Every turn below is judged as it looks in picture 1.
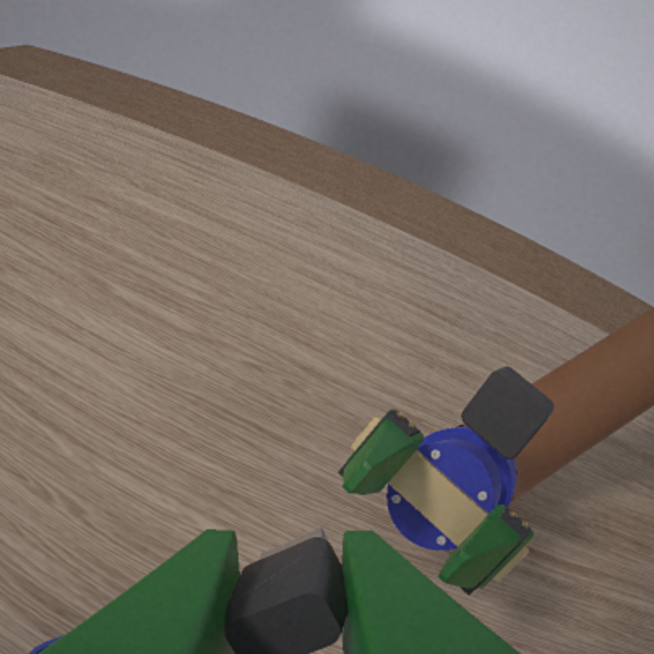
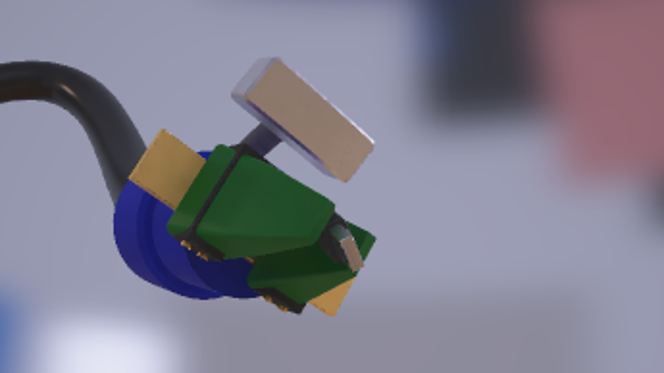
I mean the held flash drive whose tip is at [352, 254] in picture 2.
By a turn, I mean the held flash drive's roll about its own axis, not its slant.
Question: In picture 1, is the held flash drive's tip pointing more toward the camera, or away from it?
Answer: away
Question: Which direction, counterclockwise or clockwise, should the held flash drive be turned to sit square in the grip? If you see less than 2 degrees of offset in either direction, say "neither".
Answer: clockwise
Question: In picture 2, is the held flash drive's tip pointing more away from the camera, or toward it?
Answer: toward
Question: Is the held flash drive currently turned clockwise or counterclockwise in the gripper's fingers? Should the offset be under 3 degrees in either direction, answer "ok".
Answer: counterclockwise
